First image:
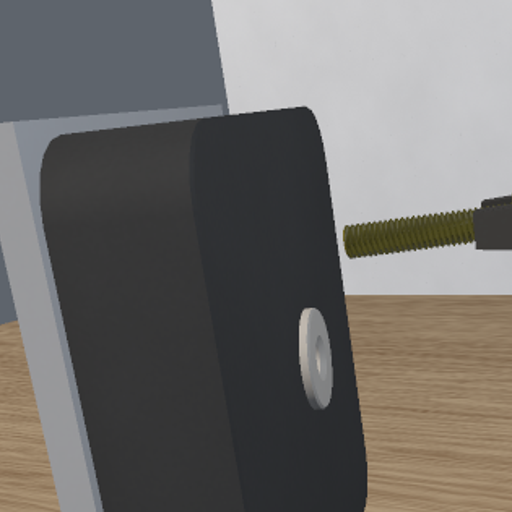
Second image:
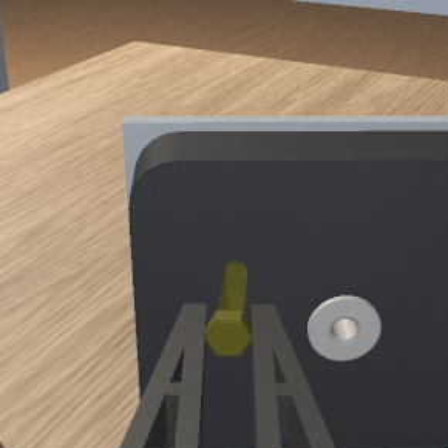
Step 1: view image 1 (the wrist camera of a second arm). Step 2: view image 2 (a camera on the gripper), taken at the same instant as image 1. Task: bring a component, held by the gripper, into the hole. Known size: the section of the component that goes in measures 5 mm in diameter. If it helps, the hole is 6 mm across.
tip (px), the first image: (347, 242)
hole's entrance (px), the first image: (321, 358)
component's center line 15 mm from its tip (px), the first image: (450, 228)
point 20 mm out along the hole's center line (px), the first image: (436, 348)
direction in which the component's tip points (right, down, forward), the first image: [-0.97, 0.09, 0.21]
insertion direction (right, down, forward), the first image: [-0.99, 0.08, 0.12]
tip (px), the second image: (235, 272)
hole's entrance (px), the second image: (344, 331)
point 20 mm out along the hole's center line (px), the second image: (358, 379)
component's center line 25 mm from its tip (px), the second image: (229, 330)
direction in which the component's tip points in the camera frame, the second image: [0.06, -0.49, 0.87]
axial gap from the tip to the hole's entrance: 12.2 mm
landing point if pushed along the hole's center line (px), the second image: (233, 246)
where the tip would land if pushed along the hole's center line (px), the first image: (264, 250)

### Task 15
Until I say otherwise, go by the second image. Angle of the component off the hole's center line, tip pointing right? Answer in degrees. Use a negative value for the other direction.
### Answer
4

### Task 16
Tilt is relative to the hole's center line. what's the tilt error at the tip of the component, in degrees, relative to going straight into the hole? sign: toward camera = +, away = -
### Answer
-3°

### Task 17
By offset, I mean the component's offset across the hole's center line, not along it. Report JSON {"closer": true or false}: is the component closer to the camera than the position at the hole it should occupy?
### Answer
{"closer": true}

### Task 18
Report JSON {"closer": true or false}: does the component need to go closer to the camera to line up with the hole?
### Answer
{"closer": false}

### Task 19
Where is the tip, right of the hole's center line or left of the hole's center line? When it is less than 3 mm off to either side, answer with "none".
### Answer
left

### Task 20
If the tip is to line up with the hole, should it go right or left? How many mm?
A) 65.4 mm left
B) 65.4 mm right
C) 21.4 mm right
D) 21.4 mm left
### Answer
C

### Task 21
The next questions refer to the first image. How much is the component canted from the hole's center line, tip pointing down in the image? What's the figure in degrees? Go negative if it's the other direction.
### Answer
1
